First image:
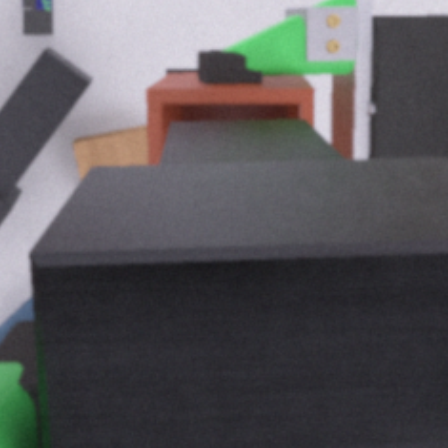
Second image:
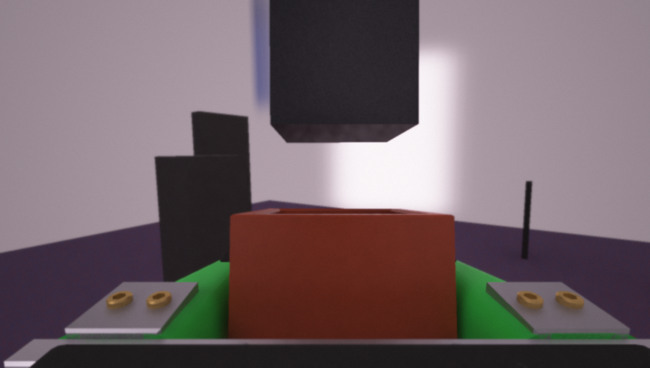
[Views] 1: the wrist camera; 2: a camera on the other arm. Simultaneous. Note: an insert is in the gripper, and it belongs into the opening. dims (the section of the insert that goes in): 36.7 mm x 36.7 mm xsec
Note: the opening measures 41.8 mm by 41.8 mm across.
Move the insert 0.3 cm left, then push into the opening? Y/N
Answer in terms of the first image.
No. Swing the insert's rear end 4° left, pivoting on its tip. Then make that move, and slide it straight in.
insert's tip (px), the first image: (239, 186)
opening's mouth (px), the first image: (230, 171)
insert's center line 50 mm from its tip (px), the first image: (251, 238)
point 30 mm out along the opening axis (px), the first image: (228, 194)
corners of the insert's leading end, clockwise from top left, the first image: (170, 122), (305, 118), (305, 247), (175, 251)
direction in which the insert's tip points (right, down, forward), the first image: [-0.05, -0.18, 0.98]
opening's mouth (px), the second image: (337, 210)
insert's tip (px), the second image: (340, 135)
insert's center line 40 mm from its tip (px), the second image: (339, 3)
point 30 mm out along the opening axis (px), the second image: (337, 115)
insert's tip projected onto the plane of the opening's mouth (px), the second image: (340, 211)
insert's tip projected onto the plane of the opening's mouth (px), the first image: (240, 169)
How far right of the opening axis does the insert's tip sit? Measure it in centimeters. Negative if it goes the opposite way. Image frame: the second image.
0.1
